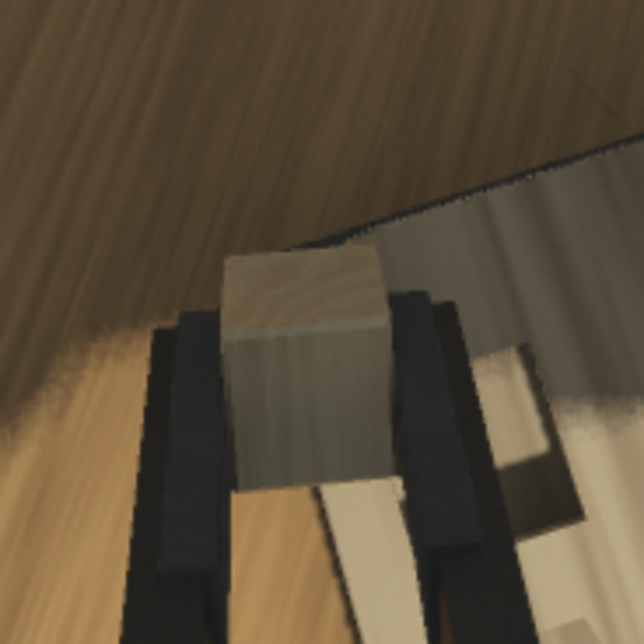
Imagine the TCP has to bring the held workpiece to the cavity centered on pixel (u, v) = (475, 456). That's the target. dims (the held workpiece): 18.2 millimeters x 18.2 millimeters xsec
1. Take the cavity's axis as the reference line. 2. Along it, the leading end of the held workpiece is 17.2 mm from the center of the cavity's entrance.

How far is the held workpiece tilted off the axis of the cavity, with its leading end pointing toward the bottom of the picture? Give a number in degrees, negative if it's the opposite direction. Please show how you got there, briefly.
Leading end at (305, 319)
20 mm back along its center line: (311, 403)
If it were straight, that would be at (294, 336)
The difference has a component of 68.5 px toward the bottom of the picture
At about 9.92 px/mm, that's 68.5 / 9.92 = 6.9 mm
Its rear end leans asin(6.9 / 20) = 20° that way, so its leading end points toward the top of the picture
=> -20
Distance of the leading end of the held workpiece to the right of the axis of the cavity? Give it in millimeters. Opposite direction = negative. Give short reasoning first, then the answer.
Leading end at (305, 319), cavity at (475, 456)
Gap along the axis ≈ 17.2 mm
Pushed straight in, it lands at (312, 307)
Its miss has a component of 161.5 px to the left
Scale that way ≈ 7.52 px/mm
Offset = 161.5 / 7.52 = 21.5 mm
=> -21.5
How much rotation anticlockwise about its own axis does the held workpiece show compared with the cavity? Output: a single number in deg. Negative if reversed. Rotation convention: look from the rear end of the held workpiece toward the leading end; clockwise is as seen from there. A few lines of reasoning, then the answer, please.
Across its leading end, its midline runs from (236, 325) to (373, 313)
Matched to the cavity, that would run from (239, 340) to (370, 298)
So it's rolled about 13° clockwise
=> -13
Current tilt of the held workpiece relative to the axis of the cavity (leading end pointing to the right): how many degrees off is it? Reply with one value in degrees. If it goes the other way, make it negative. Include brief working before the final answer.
Leading end at (305, 319)
20 mm back along its center line: (311, 403)
If it were straight, that would be at (294, 336)
The difference has a component of 16.7 px to the right
At about 9.27 px/mm, that's 16.7 / 9.27 = 1.8 mm
Its rear end leans asin(1.8 / 20) = 5° that way, so its leading end points to the left
=> -5
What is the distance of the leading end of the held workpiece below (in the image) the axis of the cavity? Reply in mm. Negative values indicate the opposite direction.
-18.5
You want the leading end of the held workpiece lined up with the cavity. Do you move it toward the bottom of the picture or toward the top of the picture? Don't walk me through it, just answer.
down
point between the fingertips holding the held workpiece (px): (306, 344)
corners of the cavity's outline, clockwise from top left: (366, 395), (528, 341), (587, 520), (419, 577)
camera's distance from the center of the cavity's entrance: 19.2 cm
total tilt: 21°
